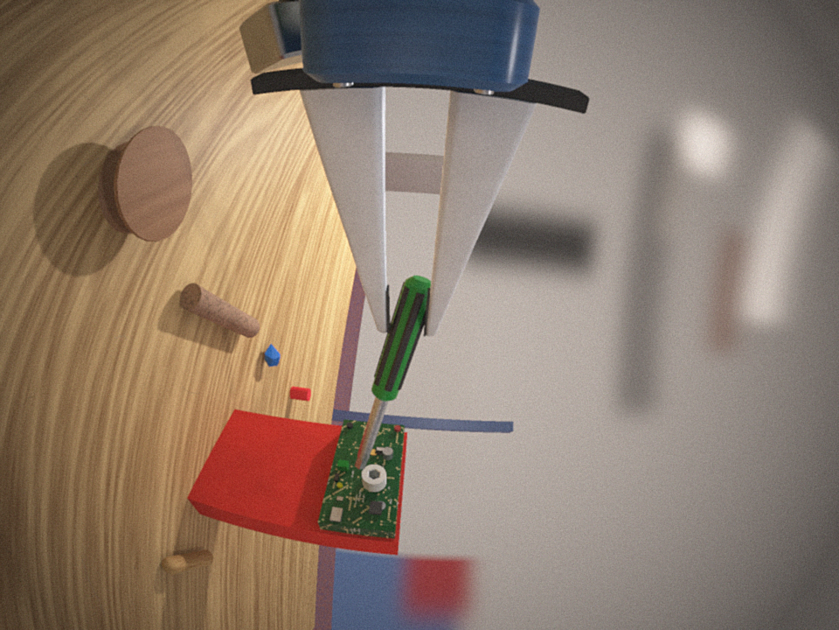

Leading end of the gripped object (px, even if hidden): (360, 465)
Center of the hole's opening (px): (373, 474)
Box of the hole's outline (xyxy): [368, 469, 379, 479]
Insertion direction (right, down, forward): [-0.07, 0.86, 0.50]
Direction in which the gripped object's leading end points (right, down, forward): [-0.31, 0.89, 0.35]
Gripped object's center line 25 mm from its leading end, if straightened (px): (357, 443)
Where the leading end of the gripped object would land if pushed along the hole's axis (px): (360, 472)
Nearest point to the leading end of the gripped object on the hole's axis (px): (373, 466)

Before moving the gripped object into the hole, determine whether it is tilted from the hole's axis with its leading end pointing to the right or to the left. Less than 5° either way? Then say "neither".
Left

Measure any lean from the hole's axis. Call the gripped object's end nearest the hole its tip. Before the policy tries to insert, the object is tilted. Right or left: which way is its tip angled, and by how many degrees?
Left, 15.3 degrees

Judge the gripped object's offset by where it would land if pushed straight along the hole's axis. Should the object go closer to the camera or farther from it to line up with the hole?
Closer

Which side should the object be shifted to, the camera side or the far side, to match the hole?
The camera side, 2 mm.

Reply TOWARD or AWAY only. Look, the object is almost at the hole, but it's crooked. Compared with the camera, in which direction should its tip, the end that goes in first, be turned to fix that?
AWAY

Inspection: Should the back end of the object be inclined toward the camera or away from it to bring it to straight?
The back end should be inclined 5.9° toward the camera.
